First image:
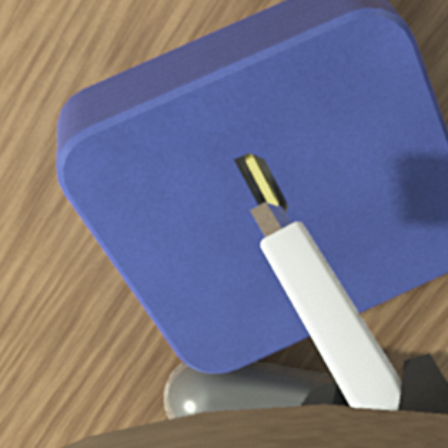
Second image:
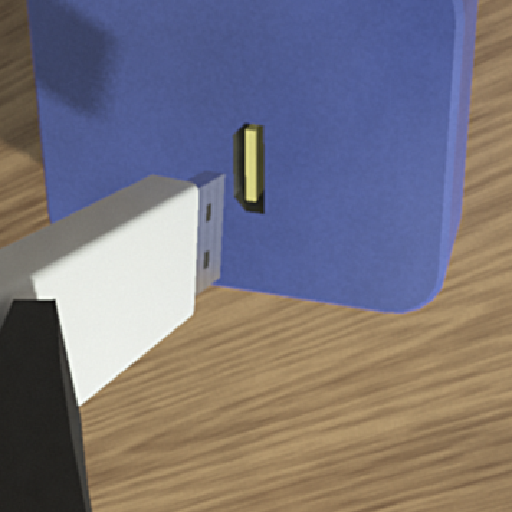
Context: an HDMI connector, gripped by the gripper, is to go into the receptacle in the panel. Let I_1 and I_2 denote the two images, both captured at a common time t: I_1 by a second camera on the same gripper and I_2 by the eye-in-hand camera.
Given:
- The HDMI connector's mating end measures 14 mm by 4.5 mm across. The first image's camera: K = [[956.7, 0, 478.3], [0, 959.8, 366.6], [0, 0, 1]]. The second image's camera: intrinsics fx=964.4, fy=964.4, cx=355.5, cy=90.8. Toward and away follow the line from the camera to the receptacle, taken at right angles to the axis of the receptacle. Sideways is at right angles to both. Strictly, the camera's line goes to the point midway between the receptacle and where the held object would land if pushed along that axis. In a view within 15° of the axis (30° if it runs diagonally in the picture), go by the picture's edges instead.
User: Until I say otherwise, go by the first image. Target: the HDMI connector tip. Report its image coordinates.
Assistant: (279, 234)

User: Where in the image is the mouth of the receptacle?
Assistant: (264, 188)

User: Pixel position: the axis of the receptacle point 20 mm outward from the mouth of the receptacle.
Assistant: (283, 246)

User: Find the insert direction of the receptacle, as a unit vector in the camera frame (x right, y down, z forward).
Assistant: [-0.32, -0.59, 0.74]

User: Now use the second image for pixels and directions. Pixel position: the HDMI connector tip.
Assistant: (207, 222)

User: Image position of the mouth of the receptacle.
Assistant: (248, 168)

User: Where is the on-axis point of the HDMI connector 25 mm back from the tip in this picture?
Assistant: (94, 295)

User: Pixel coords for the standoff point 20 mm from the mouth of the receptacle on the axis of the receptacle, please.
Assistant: (196, 237)

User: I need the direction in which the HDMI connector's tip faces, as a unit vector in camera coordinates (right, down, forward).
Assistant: [0.33, -0.18, 0.93]

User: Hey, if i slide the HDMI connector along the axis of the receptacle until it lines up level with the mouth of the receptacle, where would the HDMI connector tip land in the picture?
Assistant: (248, 168)

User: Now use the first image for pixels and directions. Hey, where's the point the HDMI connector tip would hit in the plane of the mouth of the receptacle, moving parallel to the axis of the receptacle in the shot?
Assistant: (264, 188)

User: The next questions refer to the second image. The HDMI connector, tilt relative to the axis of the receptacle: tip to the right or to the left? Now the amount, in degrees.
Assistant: Right, 11°

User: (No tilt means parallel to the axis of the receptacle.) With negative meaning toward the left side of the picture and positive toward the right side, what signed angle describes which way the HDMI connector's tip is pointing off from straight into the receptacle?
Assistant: +11°

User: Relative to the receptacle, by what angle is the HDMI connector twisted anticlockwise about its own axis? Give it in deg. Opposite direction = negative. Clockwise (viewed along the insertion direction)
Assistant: 0

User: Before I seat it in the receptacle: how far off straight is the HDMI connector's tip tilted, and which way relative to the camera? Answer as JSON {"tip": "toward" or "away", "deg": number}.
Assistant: {"tip": "away", "deg": 4}
